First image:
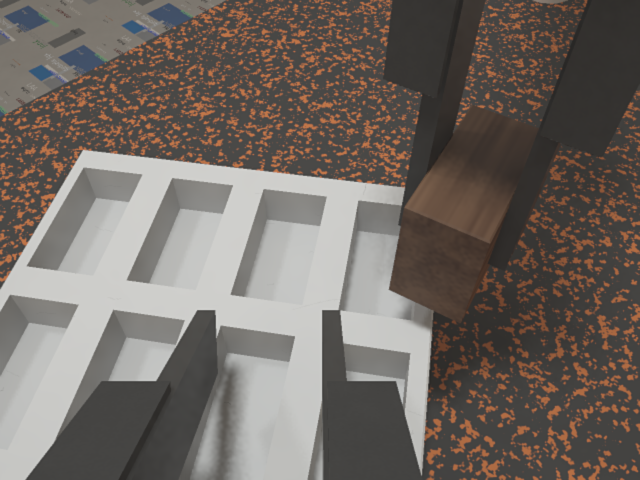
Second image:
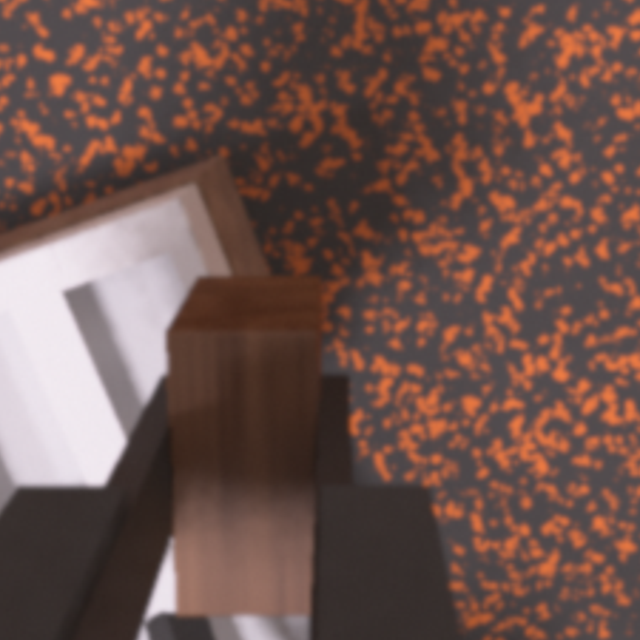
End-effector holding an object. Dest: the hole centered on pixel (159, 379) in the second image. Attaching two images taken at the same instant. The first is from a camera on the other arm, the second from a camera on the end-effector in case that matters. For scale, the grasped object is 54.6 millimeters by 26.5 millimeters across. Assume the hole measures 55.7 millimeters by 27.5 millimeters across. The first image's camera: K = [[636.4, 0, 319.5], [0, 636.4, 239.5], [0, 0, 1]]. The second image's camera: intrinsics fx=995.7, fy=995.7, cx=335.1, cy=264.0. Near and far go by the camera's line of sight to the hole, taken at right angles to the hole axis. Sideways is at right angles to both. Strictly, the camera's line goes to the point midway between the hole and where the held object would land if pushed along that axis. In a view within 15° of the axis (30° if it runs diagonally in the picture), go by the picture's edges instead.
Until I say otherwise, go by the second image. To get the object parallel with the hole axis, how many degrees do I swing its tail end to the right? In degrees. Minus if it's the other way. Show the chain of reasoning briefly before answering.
Leading end at (261, 395)
30 mm back along its center line: (250, 449)
If it were straight, that would be at (245, 451)
The difference has a component of 3.5 px to the right
At about 5.21 px/mm, that's 3.5 / 5.21 = 0.7 mm
Its tail end leans asin(0.7 / 30) = 1° that way, so its leading end points to the left
=> -1
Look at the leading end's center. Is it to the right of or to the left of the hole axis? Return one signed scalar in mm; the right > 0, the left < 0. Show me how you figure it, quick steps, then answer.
Leading end at (261, 395), hole at (159, 379)
Gap along the axis ≈ 15.9 mm
Pushed straight in, it lands at (268, 371)
Its miss has a component of 96.4 px to the right
Scale that way ≈ 4.22 px/mm
Offset = 96.4 / 4.22 = 22.8 mm
=> 22.8
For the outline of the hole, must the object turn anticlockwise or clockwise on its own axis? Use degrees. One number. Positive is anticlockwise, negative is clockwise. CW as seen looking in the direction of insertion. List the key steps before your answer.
Across its leading end, its midline runs from (204, 395) to (318, 395)
Matched to the hole, that would run from (208, 413) to (315, 377)
So it's rolled about 20° clockwise
=> 20
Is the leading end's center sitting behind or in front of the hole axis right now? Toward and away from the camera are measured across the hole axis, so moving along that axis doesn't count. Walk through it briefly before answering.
The second image: leading end at (261, 395), hole at (159, 379)
The first image: leading end at (454, 252), hole at (383, 255)
Let g be the gap along the axis, d the offset away from the second image's camera, and s the offset to the right in the second image
s ≈ 22.8 mm
In the second image it looks -7.8 mm out along the axis: 0.39 g + 0.91 d - 0.11 s = -7.8
In the first image it looks 4.1 mm out along the axis: 0.62 g - 0.56 d - 0.56 s = 4.1
Solving: g = 15.8 mm, d = -12.6 mm
=> in front
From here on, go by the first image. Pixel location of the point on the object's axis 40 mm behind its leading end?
(478, 173)
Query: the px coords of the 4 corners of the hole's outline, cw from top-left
(358, 200), (423, 208), (413, 320), (338, 310)
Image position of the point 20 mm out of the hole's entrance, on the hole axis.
(387, 222)
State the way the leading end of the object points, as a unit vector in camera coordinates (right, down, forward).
[-0.02, 0.63, 0.78]
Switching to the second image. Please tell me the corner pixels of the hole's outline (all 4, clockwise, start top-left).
(60, 291), (169, 252), (255, 464), (150, 498)
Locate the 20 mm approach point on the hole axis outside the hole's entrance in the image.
(141, 410)
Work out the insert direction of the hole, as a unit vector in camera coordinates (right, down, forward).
[0.03, -0.23, 0.97]
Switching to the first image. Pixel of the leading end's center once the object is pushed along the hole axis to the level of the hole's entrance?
(447, 278)
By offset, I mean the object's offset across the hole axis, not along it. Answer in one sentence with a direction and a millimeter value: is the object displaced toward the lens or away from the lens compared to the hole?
It is displaced 5.2 mm toward the lens.
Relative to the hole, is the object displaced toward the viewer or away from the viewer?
Toward the viewer
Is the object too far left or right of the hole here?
right
